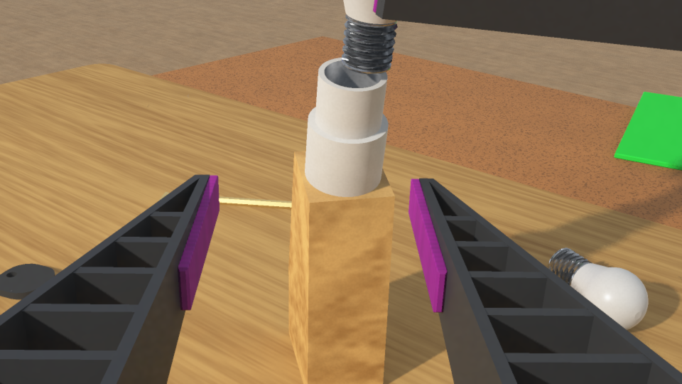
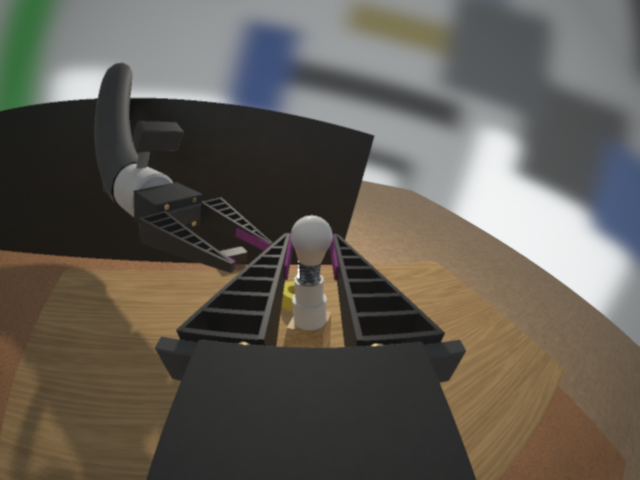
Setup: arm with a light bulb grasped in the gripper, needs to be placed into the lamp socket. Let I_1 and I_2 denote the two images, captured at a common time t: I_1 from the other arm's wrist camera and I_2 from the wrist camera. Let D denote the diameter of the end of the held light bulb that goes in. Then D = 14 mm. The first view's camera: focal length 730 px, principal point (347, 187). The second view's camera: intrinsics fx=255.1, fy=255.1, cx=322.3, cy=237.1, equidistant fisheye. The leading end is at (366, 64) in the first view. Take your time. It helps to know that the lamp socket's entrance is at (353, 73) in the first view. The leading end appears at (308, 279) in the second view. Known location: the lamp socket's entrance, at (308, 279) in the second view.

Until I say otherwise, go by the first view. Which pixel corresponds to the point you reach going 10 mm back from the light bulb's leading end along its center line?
(370, 29)

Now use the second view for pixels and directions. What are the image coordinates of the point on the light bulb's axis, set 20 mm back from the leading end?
(310, 250)

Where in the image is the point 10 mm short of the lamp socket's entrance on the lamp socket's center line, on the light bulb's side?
(308, 265)

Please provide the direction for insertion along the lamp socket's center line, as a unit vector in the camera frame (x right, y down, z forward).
[-0.01, 0.94, 0.35]

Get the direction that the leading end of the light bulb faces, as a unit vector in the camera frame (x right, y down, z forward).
[-0.08, 0.91, 0.41]

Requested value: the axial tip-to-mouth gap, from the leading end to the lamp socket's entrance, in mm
2.0

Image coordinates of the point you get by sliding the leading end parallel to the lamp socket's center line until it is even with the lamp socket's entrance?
(308, 282)

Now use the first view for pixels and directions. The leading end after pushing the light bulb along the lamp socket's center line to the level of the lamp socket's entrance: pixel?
(365, 71)

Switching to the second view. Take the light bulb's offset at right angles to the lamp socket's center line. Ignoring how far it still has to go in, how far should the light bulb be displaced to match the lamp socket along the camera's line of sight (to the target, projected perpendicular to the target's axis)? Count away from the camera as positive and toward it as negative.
+3.8 mm

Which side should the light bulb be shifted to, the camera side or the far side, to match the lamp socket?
The far side, 3.8 mm.

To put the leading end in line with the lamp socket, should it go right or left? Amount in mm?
0.1 mm right

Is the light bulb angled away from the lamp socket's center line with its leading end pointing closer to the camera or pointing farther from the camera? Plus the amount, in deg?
4° farther

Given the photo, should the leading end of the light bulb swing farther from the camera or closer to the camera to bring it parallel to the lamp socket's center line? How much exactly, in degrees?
4° closer

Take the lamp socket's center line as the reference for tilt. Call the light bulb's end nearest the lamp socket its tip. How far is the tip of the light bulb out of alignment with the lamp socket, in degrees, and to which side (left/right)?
4 degrees, left

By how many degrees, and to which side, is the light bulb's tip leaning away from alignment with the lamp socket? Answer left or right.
4 degrees, left

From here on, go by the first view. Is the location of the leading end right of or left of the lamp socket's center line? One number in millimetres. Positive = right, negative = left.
3.3
